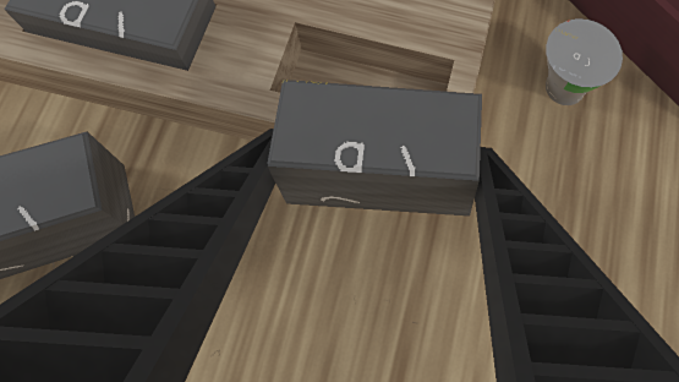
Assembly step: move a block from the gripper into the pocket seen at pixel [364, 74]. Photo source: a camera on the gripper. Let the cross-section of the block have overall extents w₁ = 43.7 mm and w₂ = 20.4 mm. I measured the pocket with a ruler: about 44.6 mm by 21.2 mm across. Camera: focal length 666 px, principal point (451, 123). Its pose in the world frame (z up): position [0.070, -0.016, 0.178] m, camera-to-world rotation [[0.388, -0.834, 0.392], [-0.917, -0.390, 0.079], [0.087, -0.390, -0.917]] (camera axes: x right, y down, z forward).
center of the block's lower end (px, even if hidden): (382, 171)
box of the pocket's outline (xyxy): [269, 22, 454, 129]
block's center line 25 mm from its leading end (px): (378, 128)
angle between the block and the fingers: 47 degrees
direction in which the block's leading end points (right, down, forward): [-0.06, 0.43, 0.90]
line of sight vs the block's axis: 21 degrees
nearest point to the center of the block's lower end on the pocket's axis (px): (363, 70)
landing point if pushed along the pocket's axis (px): (382, 174)
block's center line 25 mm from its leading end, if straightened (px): (381, 133)
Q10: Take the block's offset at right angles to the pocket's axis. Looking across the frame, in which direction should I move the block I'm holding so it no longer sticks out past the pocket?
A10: To the left.
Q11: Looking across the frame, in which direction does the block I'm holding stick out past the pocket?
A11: To the right.
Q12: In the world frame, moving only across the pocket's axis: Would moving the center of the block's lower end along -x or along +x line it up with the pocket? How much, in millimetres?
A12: +x, 23.2 mm
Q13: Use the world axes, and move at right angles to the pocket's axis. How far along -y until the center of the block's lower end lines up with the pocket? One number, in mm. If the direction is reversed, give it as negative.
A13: -16.4
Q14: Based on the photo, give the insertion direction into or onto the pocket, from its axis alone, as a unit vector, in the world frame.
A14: [0.00, 0.00, -1.00]
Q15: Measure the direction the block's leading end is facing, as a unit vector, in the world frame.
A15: [-0.03, -0.05, -1.00]
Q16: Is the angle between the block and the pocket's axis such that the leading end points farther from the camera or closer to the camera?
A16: closer
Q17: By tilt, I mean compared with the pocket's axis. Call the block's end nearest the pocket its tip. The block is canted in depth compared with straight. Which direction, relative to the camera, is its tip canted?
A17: Toward the camera
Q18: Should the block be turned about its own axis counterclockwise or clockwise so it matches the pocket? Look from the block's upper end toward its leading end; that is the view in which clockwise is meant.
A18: clockwise
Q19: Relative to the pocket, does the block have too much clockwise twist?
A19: No.
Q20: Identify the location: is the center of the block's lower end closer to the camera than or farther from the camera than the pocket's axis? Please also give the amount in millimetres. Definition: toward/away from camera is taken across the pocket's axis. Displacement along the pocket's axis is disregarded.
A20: closer, 28.2 mm
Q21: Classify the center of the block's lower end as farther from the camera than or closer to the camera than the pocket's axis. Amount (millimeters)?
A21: closer, 28.2 mm
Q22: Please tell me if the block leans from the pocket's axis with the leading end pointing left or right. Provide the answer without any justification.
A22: right
